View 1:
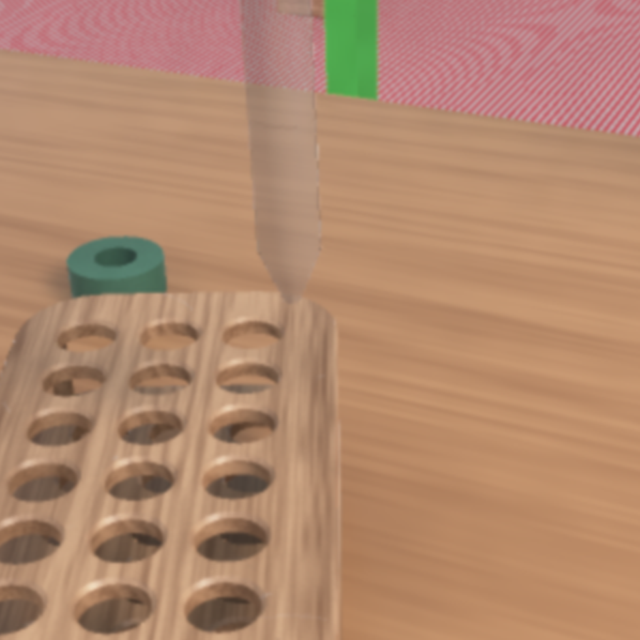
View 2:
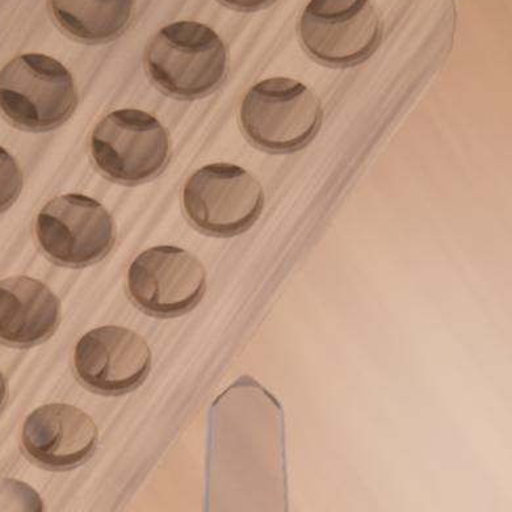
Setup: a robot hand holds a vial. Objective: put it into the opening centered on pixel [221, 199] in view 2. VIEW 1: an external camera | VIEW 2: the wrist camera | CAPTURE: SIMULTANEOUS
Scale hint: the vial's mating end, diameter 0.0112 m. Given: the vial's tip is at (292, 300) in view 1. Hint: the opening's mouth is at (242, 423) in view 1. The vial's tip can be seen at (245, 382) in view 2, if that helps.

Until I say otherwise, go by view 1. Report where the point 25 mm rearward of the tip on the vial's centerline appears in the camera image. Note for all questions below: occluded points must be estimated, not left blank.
(284, 165)
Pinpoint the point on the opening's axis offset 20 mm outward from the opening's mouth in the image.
(235, 333)
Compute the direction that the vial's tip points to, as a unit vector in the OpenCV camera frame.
[0.04, 0.82, 0.58]
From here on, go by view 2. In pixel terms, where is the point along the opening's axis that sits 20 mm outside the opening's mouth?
(219, 253)
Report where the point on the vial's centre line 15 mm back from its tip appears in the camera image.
(245, 440)
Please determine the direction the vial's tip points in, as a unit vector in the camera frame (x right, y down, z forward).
[-0.04, -0.27, 0.96]
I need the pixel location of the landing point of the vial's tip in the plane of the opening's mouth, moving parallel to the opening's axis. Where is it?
(244, 279)
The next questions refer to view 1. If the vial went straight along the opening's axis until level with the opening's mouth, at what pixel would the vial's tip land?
(298, 452)
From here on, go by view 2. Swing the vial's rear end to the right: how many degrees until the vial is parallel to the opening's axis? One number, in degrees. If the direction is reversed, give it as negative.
0
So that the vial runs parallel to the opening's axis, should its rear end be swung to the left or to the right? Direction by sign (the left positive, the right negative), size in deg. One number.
0
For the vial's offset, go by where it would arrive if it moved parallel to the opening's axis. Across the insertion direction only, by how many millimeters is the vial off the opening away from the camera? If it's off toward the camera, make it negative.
+15.1 mm
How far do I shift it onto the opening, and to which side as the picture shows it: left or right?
4.0 mm to the left
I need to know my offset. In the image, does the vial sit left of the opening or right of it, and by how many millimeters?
Right of it, 4.0 mm
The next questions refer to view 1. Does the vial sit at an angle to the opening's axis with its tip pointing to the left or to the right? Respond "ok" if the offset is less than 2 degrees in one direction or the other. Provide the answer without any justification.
ok
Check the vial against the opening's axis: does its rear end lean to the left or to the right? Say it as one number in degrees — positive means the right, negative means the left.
-1
